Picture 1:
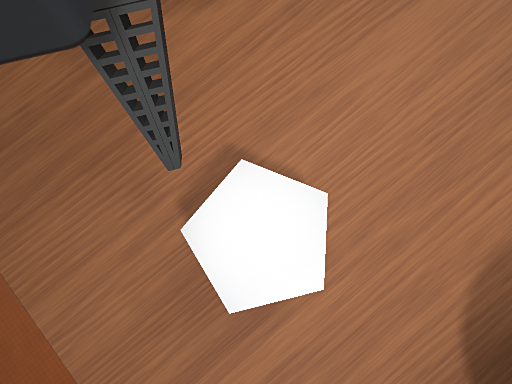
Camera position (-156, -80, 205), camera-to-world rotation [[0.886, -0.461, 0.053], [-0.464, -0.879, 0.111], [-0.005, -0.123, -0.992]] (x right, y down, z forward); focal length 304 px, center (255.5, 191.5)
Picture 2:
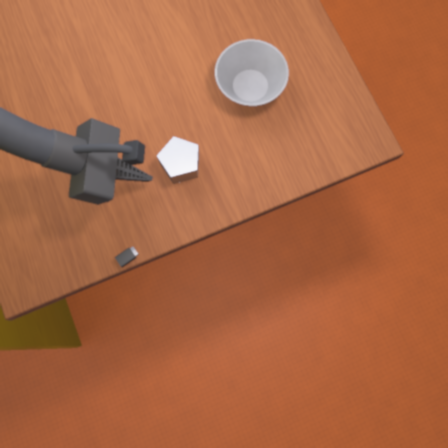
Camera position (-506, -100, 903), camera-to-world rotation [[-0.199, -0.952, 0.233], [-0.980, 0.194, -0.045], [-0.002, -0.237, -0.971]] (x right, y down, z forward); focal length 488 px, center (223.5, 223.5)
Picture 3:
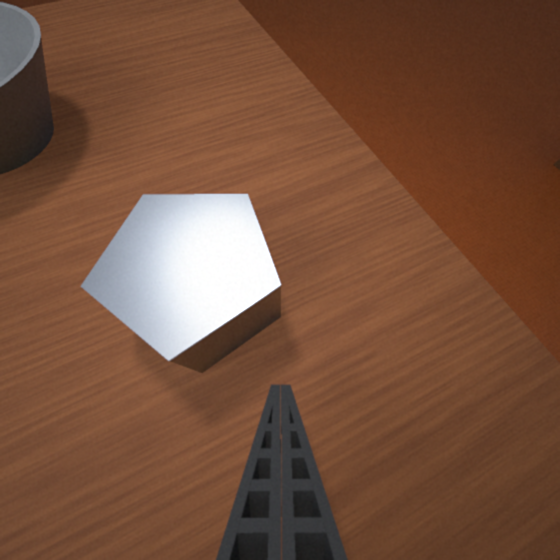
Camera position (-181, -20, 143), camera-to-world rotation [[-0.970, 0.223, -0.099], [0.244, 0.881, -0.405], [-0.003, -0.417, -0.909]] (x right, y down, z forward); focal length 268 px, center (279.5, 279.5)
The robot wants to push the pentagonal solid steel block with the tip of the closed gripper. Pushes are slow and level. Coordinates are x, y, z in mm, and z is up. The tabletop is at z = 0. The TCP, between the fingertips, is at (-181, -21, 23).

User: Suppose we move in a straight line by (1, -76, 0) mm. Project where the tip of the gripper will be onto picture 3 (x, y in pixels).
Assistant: (243, 245)

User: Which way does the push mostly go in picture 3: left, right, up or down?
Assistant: up

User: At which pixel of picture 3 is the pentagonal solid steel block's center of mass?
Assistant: (199, 279)

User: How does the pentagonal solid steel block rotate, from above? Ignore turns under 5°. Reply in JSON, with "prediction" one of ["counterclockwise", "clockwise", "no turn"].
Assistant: {"prediction": "counterclockwise"}
